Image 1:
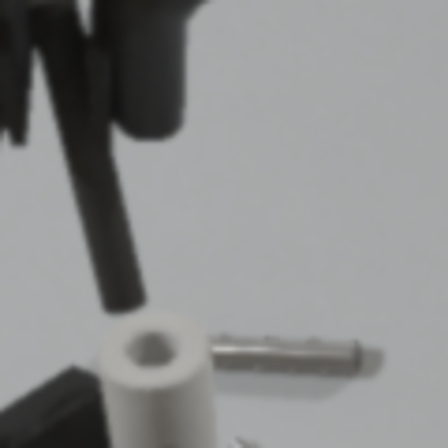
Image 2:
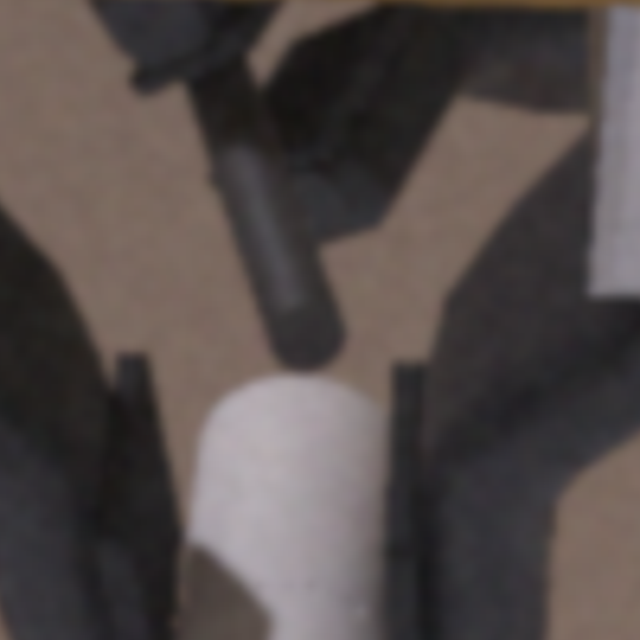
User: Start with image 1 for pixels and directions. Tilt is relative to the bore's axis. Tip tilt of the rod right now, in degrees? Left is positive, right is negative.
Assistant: -5°

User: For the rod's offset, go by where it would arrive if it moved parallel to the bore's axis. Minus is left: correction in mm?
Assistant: 3 mm

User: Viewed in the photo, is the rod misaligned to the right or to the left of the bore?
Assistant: Left

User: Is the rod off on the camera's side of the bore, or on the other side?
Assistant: the camera's side

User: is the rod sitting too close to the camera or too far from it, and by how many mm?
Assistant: too close to the camera, 1 mm

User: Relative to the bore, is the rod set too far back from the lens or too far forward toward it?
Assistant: Too far forward toward the lens, 1 mm.

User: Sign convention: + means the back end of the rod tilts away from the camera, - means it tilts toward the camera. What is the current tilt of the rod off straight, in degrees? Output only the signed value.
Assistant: +16

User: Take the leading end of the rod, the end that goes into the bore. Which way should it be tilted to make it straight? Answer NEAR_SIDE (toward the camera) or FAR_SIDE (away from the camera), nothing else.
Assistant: FAR_SIDE
